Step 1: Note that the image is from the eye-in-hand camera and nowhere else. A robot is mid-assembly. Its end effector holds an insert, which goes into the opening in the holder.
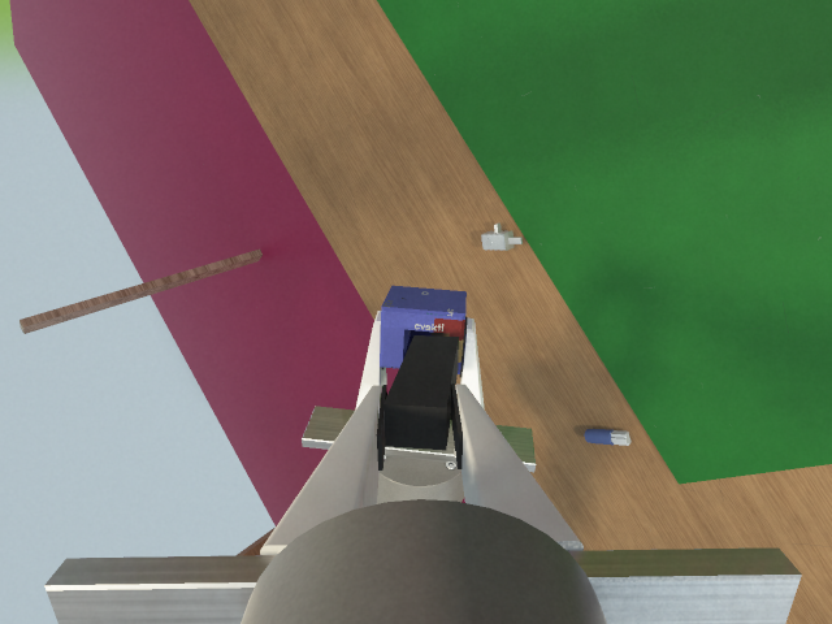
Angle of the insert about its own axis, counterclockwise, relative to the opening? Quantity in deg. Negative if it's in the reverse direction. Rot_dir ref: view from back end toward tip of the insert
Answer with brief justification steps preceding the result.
Across its tip, its midline runs from (414, 350) to (458, 352)
Matched to the opening, that would run from (414, 349) to (458, 354)
So it's rolled about 4° counterclockwise
So: 4
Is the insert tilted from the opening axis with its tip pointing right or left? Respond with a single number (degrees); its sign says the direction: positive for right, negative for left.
3
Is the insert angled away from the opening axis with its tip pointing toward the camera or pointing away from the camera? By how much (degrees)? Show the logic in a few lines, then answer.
If it were straight, the insert would be seen about 25° from end-on
It's seen about 21° from end-on
Its back end leans 25 - 21 = 4° toward the camera, so its tip points away from the camera
So: Away, 4°
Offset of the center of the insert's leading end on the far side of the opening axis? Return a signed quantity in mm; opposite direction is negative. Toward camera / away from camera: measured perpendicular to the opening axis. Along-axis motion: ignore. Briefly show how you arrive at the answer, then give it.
Tip at (436, 351), opening at (425, 347)
Gap along the axis ≈ 11.6 mm
Pushed straight in, it lands at (438, 339)
Its miss has a component of 9.7 px toward the camera
Scale that way ≈ 2.26 px/mm
Offset = 9.7 / 2.26 = 4.3 mm
So: -4.3
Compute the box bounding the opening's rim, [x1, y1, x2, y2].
[402, 329, 449, 364]
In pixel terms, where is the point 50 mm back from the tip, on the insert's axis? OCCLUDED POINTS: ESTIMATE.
(419, 412)
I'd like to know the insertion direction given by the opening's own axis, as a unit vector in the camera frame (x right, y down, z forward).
[0.10, -0.34, 0.93]
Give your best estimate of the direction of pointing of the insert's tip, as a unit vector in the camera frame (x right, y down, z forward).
[0.14, -0.27, 0.95]
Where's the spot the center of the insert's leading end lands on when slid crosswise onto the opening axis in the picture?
(423, 359)
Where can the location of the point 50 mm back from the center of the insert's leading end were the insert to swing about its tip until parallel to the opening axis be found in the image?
(424, 424)
